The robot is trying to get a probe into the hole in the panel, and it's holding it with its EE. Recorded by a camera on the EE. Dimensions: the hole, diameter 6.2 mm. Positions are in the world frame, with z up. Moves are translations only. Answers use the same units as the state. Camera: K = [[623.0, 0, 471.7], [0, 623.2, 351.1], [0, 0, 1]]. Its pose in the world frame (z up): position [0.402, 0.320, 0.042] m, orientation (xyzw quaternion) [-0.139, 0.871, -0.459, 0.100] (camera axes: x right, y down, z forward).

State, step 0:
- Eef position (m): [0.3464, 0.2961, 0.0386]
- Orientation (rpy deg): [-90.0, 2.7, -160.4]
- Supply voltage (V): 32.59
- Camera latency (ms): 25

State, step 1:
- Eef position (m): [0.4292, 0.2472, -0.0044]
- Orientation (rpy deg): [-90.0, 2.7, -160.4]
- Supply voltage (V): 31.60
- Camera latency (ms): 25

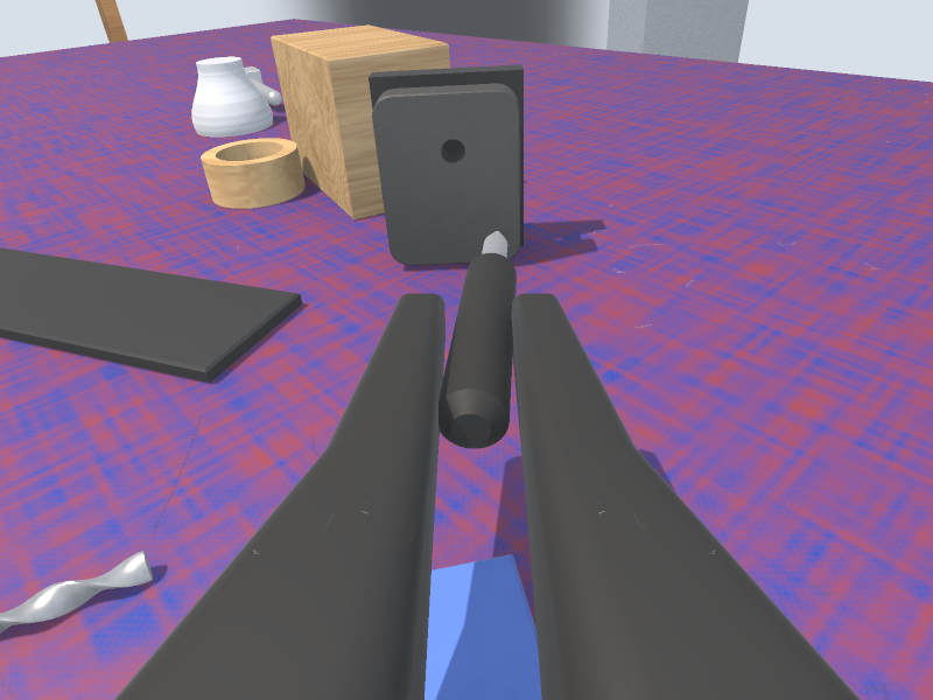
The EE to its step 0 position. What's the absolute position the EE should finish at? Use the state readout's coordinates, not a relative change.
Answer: [0.3464, 0.2961, 0.0386]
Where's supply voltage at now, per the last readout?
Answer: 31.60 V
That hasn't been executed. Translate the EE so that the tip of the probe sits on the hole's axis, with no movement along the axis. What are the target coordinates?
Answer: [0.4383, 0.2504, 0.0008]
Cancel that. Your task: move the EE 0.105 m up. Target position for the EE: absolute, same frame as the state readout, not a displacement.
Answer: [0.4292, 0.2472, 0.1006]
